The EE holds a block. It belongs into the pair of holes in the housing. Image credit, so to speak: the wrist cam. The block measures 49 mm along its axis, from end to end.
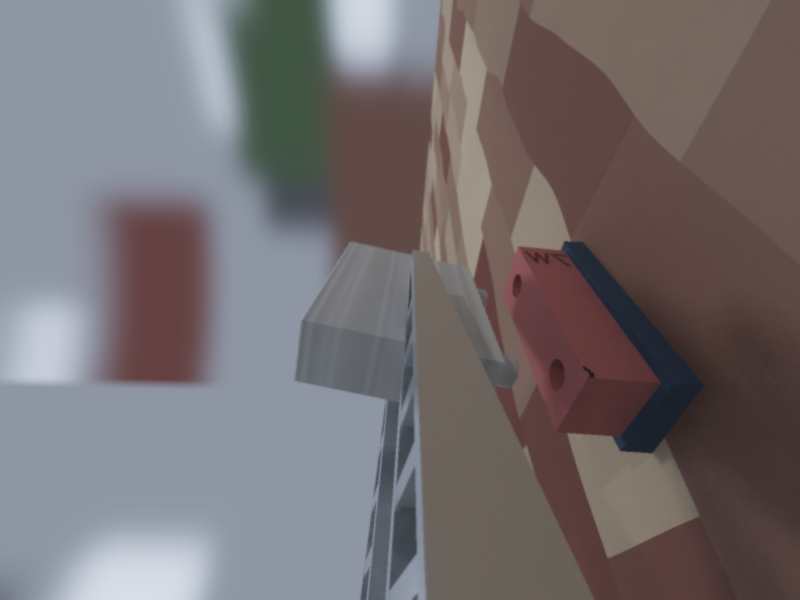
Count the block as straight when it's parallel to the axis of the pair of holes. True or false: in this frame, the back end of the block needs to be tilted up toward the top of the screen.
False
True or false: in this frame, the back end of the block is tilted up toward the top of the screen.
True
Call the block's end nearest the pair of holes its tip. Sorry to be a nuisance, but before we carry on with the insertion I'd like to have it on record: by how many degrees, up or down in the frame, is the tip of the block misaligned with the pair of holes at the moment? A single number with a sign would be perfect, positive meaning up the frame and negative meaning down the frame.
-7.2°
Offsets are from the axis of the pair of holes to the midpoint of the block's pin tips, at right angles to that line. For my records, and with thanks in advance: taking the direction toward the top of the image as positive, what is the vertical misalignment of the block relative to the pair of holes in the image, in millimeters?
-3 mm
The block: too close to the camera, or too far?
Too close
